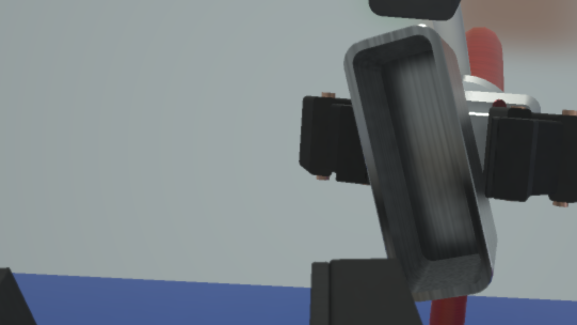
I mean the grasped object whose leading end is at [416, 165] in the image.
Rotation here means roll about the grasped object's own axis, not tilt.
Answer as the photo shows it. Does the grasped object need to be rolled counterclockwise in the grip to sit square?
no
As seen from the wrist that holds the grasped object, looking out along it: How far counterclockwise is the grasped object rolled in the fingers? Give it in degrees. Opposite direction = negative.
-18
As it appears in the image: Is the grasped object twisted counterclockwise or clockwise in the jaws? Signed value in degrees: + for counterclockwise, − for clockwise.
18
